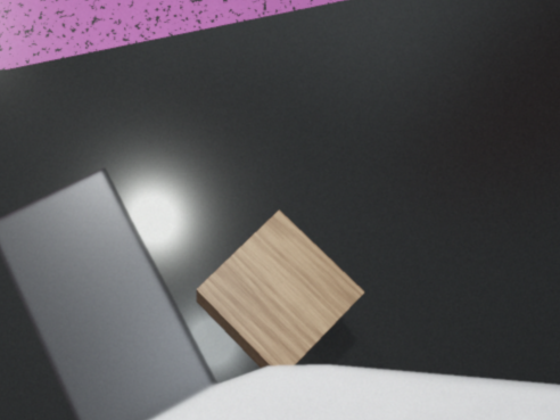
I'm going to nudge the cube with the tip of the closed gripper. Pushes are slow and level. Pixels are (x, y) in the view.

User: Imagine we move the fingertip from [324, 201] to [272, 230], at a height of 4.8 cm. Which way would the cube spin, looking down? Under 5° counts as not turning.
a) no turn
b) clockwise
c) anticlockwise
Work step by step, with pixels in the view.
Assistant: In the view, it goes mostly left.
The center of mass is at [271, 297]. Projected to the push's height, it's at [278, 292].
The push's line passes above the center of mass.
Pushing left, above the center of mass, turns it counterclockwise.
Answer: c
